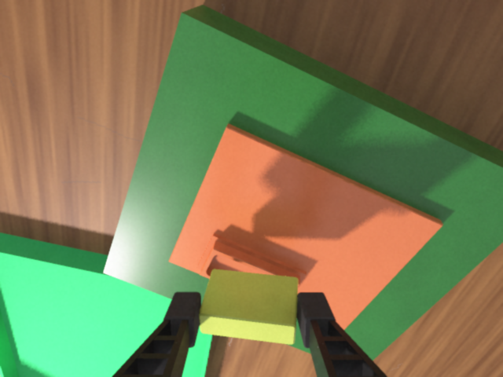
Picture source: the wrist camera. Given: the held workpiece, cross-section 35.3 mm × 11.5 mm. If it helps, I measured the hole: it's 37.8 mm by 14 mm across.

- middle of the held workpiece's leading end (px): (254, 281)
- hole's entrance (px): (249, 279)
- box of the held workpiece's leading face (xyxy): [213, 268, 297, 294]
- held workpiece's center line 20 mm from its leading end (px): (247, 321)
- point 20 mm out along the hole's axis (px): (243, 315)
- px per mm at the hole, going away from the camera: 1.7
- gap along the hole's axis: 8.1 mm
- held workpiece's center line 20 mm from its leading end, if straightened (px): (249, 320)
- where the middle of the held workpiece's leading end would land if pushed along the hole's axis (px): (256, 268)

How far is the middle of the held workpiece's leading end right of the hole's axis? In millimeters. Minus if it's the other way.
2.4

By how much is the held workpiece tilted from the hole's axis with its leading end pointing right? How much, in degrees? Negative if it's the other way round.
2

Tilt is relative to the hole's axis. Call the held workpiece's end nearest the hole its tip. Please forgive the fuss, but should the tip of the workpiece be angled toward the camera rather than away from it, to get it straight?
No

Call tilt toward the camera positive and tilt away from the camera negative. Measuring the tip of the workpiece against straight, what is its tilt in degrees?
+3°

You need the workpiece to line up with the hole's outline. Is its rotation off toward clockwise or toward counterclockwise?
It's off toward counterclockwise.

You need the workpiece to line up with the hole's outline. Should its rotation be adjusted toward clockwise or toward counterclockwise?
It should be adjusted toward clockwise.

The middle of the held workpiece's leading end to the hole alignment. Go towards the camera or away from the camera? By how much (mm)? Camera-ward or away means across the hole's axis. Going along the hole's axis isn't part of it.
away, 7.2 mm

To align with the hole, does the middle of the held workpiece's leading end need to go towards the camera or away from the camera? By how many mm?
away, 7.2 mm
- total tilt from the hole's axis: 4 degrees
